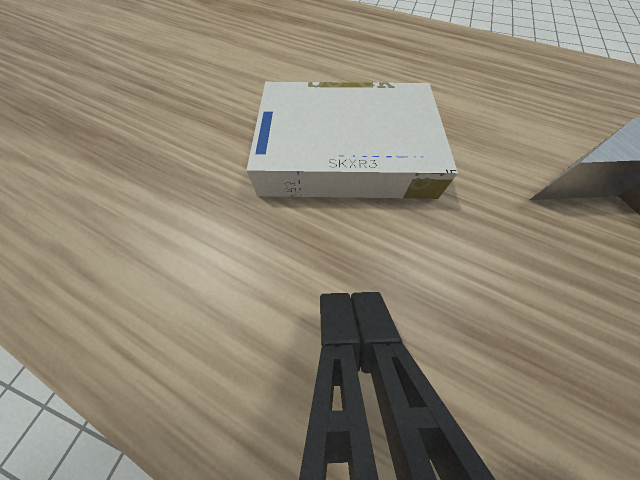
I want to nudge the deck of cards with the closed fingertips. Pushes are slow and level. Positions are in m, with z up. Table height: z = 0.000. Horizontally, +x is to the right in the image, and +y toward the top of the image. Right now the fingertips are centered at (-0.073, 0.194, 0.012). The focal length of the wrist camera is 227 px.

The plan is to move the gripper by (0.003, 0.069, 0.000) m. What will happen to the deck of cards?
It slides along with almost no turn.

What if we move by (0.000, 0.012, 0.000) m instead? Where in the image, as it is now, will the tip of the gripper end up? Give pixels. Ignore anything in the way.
(347, 271)

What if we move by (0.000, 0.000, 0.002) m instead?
(350, 305)

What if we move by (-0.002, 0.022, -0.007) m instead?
(338, 252)
